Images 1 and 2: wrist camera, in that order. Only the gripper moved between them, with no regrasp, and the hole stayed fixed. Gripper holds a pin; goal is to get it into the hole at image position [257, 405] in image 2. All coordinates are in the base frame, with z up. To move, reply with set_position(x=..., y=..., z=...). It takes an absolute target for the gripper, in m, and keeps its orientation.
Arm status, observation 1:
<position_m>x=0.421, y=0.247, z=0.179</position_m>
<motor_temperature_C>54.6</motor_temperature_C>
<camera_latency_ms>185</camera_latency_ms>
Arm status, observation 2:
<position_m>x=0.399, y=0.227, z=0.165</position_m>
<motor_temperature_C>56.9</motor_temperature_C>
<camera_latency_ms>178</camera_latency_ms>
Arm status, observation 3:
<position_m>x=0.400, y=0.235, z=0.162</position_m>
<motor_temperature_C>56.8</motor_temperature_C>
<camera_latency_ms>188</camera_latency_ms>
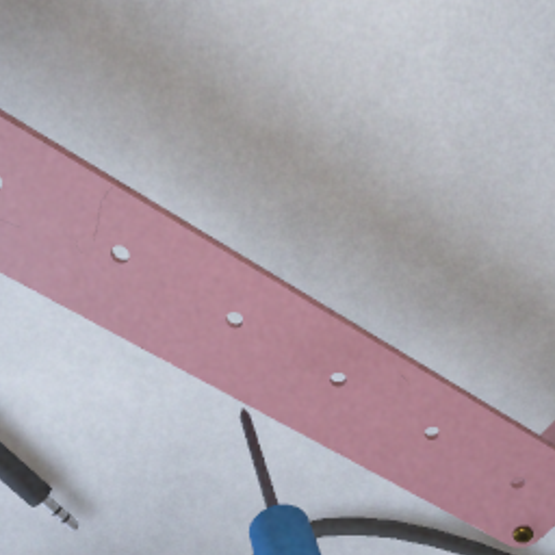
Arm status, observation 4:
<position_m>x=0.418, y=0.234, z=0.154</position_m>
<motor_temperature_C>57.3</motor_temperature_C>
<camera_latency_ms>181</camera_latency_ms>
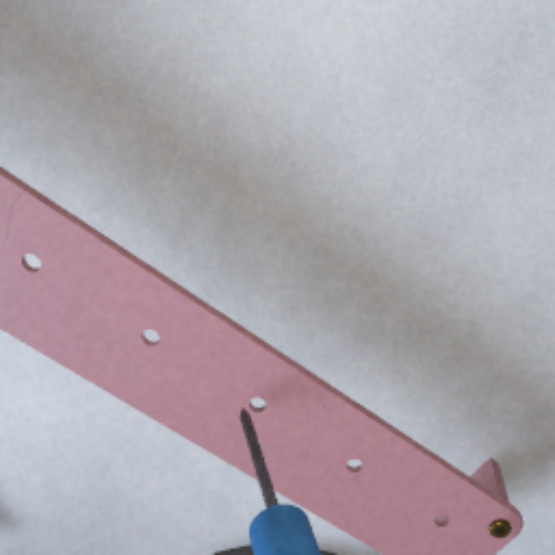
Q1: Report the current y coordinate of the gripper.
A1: 0.234 m
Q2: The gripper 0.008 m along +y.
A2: set_position(x=0.418, y=0.242, z=0.154)
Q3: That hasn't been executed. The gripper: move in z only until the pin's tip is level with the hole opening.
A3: set_position(x=0.418, y=0.234, z=0.153)
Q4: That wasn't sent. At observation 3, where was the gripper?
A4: x=0.400, y=0.235, z=0.162
